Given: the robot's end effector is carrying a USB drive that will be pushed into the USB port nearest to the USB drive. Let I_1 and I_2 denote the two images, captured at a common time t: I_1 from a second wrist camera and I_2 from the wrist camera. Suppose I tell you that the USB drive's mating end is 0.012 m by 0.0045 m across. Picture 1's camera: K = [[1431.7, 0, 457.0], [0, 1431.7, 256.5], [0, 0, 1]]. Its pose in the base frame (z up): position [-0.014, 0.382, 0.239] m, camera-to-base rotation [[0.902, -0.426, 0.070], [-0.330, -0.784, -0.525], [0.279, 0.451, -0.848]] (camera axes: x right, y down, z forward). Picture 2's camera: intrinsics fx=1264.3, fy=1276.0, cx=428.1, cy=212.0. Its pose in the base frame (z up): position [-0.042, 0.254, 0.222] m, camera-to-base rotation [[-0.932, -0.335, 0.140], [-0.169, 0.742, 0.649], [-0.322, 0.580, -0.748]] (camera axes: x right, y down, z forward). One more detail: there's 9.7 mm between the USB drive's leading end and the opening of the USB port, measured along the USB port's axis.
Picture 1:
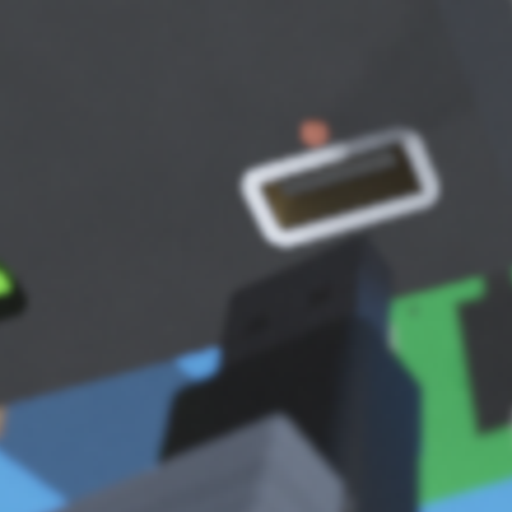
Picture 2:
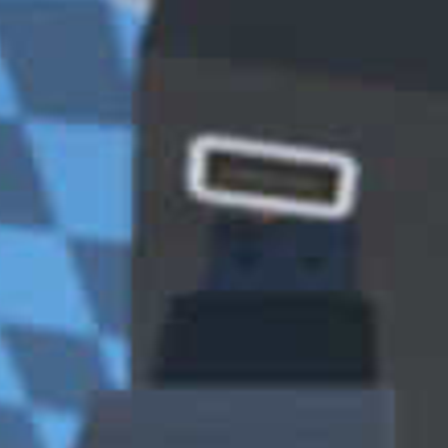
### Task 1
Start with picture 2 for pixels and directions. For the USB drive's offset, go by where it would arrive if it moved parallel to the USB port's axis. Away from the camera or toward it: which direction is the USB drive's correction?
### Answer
Away from the camera.

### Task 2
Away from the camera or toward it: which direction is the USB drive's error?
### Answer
Toward the camera.

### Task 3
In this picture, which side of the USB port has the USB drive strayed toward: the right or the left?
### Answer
It has strayed toward the right.

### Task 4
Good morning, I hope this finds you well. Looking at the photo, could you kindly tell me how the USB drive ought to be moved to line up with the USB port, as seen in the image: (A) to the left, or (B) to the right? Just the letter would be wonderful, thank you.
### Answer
A

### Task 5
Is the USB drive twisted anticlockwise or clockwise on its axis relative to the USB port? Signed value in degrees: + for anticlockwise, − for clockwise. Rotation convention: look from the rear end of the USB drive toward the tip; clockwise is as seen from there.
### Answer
10

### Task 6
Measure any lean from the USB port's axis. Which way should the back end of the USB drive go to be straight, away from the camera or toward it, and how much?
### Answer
Away from the camera, 4 degrees.

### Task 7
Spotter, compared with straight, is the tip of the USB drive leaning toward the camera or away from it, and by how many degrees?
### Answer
Away from the camera, 4°
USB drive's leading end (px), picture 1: [311, 282]
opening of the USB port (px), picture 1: [340, 187]
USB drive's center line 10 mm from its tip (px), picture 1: [300, 372]
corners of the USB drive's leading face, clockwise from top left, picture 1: [228, 292], [364, 229], [396, 272], [261, 331]
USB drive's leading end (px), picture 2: [287, 237]
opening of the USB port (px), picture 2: [272, 177]
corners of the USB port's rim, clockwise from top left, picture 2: [204, 145], [344, 165], [337, 207], [201, 189]
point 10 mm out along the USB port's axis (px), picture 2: [260, 252]
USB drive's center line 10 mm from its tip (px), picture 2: [276, 317]
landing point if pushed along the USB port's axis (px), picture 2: [296, 165]
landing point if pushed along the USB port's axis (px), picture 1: [325, 212]

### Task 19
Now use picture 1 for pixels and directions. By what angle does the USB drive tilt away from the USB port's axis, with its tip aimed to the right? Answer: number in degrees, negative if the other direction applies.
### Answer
-2
